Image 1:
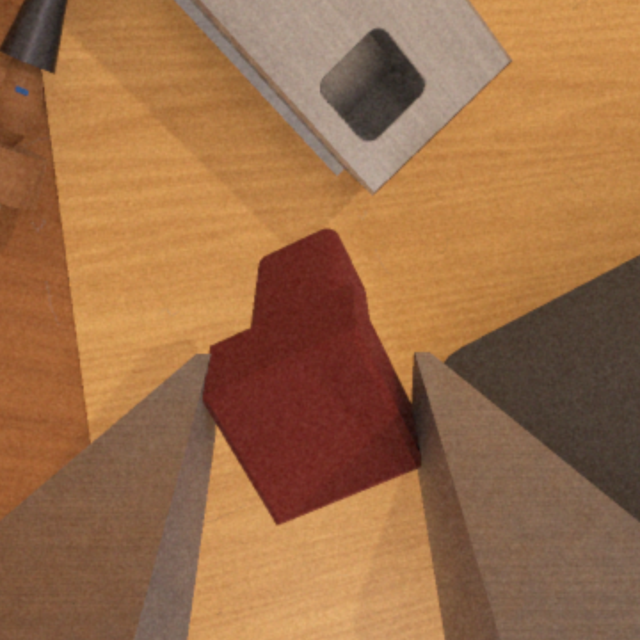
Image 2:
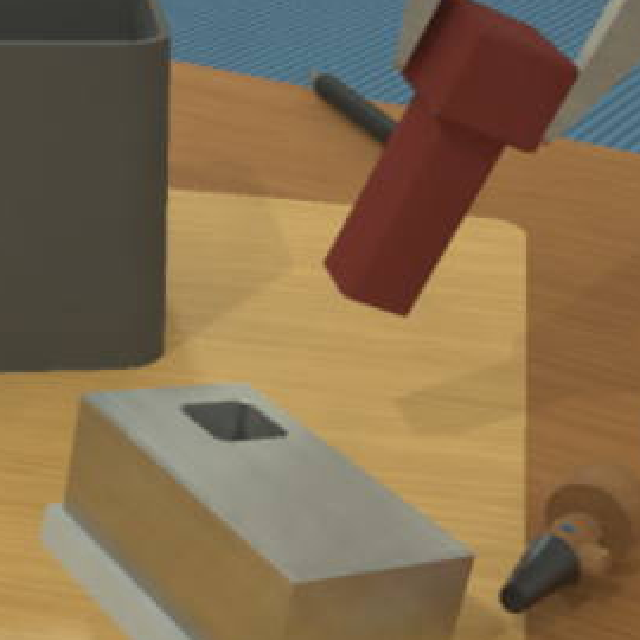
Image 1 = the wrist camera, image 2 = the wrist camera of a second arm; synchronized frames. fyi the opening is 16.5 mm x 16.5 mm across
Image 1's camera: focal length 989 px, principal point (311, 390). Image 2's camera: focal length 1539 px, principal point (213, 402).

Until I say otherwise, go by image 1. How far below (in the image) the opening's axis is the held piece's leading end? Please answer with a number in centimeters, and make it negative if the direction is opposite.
+2.87
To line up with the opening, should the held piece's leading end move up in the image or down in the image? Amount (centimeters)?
up, 2.87 cm
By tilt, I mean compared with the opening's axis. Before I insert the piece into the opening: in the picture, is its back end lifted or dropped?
Lifted
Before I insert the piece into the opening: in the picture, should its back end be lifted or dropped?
Dropped
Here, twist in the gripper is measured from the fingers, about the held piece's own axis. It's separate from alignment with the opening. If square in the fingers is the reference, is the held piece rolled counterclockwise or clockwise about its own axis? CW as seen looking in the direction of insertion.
counterclockwise
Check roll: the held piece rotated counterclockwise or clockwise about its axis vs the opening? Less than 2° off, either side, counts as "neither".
clockwise
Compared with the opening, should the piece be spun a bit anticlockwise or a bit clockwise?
anticlockwise
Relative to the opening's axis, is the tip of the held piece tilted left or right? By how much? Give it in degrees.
right, 15°
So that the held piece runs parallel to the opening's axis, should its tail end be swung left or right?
right
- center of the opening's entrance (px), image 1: (373, 87)
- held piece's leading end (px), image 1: (312, 280)
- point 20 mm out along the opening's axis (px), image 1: (410, 112)
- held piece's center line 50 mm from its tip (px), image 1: (314, 407)
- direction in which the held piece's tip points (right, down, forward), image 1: [0.00, -0.45, 0.89]
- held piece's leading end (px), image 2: (365, 288)
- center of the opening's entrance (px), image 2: (234, 420)
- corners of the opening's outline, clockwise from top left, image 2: (175, 404), (246, 399), (293, 435), (220, 442)
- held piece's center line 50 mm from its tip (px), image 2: (489, 65)
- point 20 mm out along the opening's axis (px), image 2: (254, 321)
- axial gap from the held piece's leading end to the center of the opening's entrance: 2.22 cm
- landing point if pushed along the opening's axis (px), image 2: (341, 390)
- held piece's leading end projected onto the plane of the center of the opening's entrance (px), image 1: (282, 237)
